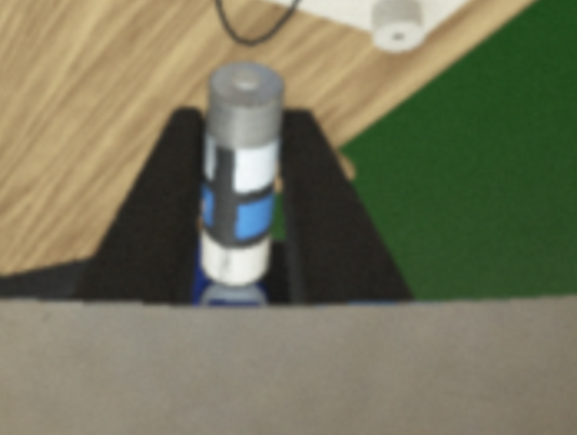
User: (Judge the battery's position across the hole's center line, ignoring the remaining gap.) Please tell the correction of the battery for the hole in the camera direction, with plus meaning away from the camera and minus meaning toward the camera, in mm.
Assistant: -5.1 mm
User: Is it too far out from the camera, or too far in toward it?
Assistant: Too far out from the camera, 5.1 mm.
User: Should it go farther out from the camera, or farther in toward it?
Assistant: Farther in toward the camera, 5.1 mm.
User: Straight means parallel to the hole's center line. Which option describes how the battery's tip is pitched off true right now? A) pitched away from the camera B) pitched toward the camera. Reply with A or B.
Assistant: B
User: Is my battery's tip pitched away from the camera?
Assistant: No.
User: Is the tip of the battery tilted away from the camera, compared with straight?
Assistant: No
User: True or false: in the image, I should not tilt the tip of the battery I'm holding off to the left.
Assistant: True
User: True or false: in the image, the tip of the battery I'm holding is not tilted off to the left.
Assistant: False
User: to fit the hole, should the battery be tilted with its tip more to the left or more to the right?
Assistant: right
